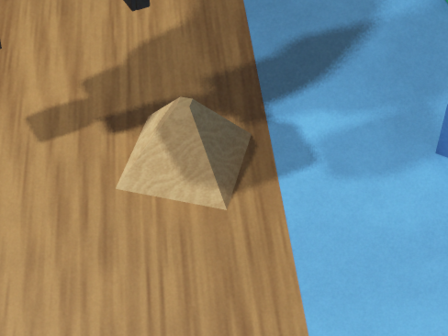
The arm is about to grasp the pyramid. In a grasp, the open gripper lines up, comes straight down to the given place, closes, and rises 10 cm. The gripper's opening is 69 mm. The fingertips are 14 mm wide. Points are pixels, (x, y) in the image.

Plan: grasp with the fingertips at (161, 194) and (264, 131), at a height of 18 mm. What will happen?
It slips out as the fingers close.
